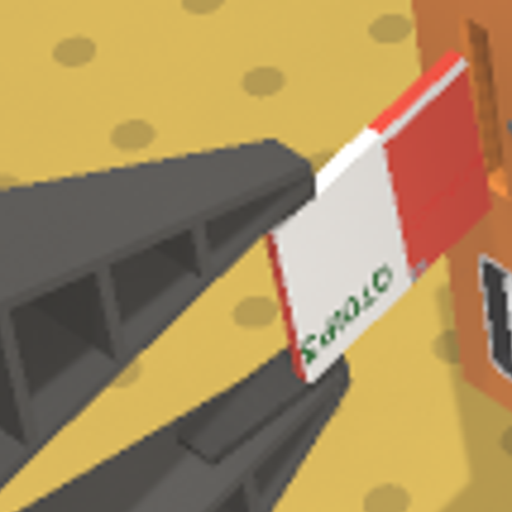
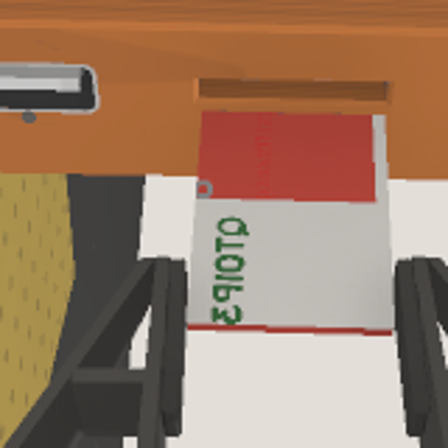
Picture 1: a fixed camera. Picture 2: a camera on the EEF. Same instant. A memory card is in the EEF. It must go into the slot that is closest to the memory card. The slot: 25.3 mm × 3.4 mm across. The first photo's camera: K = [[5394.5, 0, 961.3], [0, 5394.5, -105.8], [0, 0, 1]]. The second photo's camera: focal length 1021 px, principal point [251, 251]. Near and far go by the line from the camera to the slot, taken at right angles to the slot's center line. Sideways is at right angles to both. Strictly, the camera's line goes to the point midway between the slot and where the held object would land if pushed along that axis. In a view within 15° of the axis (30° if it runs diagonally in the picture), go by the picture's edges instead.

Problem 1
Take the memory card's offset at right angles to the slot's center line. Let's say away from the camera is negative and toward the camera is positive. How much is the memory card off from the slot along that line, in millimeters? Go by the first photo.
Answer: +1 mm

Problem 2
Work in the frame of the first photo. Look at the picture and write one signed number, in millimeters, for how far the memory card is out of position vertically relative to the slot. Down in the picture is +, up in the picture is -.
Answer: +1 mm

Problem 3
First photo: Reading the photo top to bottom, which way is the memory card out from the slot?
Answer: Toward the bottom

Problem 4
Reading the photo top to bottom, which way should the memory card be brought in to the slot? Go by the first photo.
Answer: Toward the top

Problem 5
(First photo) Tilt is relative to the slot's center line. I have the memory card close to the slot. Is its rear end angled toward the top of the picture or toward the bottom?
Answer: Bottom

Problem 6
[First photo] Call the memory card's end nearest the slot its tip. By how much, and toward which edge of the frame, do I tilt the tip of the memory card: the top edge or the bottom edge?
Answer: 5.3° toward the bottom edge

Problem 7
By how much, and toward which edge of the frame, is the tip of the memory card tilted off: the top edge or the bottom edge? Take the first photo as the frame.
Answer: 5.3° toward the top edge

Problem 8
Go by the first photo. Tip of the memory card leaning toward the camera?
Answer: No
